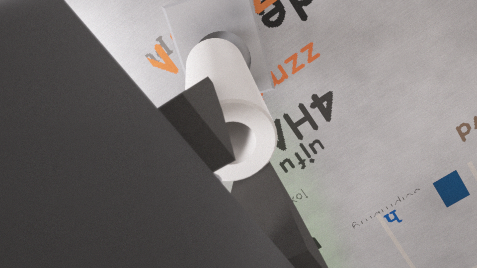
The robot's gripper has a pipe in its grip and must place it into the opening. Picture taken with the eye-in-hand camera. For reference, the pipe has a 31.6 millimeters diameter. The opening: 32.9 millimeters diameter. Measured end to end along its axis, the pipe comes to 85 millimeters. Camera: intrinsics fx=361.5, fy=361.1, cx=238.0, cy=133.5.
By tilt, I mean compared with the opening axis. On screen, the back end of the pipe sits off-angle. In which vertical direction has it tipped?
Down
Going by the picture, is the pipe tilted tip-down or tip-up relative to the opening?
tip-up
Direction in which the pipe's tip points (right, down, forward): [-0.12, -0.46, 0.88]
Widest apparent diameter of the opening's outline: 59 px
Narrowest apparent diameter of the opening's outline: 58 px
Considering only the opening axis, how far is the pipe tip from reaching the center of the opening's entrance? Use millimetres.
Can't tell exactly from nearly end-on: about 4 to 26 mm. A side view would help.
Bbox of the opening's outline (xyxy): [192, 31, 250, 89]
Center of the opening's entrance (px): (221, 61)
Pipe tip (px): (215, 67)
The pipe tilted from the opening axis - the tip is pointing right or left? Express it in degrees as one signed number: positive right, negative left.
-6.5
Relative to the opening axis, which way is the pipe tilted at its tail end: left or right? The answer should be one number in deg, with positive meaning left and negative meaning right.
-6.5
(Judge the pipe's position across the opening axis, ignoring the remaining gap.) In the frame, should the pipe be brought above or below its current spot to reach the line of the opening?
Above
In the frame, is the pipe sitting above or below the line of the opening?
Below
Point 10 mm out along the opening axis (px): (221, 63)
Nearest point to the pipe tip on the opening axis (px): (221, 63)
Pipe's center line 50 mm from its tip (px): (223, 103)
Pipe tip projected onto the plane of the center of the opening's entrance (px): (216, 65)
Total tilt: 11.6 deg
